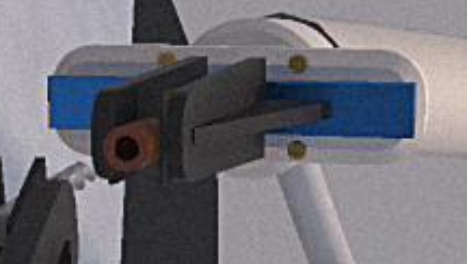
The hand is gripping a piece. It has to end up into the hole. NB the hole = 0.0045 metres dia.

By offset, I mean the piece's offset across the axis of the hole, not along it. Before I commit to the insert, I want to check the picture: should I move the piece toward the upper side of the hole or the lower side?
Move it toward the upper side in the picture.
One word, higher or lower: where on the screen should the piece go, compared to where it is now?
higher
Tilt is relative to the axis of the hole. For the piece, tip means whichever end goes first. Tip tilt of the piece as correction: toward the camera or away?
As correction, the tip should be tilted 7° toward the camera.
